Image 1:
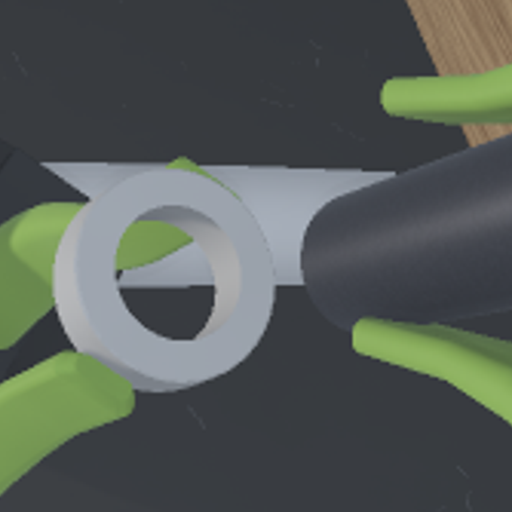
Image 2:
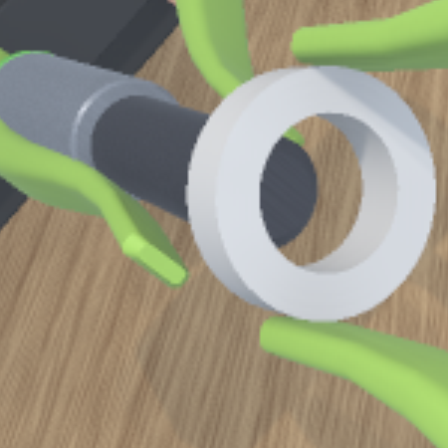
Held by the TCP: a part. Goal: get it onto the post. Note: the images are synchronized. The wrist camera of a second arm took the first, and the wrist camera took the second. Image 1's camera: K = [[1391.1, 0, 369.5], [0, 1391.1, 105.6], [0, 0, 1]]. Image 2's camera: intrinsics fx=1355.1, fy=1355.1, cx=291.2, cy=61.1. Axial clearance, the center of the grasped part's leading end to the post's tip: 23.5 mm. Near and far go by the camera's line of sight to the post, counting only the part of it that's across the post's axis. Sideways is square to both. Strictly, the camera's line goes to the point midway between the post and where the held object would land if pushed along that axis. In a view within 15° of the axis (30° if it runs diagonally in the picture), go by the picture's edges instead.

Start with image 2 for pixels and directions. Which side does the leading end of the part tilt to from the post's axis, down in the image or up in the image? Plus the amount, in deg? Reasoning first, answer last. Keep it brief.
Leading end at (297, 189)
10 mm back along its center line: (346, 194)
If it were straight, that would be at (344, 206)
The difference has a component of 11.8 px up in the image
At about 10.23 px/mm, that's 11.8 / 10.23 = 1.2 mm
Its rear end leans asin(1.2 / 10) = 7° that way, so its leading end points down in the image
=> down, 7 deg
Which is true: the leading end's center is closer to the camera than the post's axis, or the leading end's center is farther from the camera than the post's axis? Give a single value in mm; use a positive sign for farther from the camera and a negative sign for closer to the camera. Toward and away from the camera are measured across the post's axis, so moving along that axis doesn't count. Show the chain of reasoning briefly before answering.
Image 2: leading end at (297, 189), post at (273, 195)
Image 1: leading end at (179, 272), post at (355, 265)
Let g be the gap along the axis, d the offset away from image 2's camera, and s the offset downward in image 2
s ≈ -1.7 mm
In image 2 it looks 2.1 mm out along the axis: 0.48 g + 0.88 d + 0.01 s = 2.1
In image 1 it looks 19.9 mm out along the axis: 0.5 g - 0.71 d - 0.5 s = 19.9
Solving: g = 23.4 mm, d = -10.4 mm
=> -10.4
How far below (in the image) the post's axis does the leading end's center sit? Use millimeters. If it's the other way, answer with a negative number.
-1.7
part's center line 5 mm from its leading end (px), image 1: (161, 281)
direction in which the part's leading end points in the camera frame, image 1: [0.53, -0.32, -0.79]
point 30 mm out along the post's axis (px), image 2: (402, 246)
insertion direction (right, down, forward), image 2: [-0.46, -0.09, 0.88]
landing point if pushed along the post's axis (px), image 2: (206, 156)
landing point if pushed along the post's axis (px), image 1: (265, 242)
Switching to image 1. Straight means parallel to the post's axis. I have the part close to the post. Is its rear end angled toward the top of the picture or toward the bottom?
Bottom
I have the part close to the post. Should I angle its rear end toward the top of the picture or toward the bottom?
Top
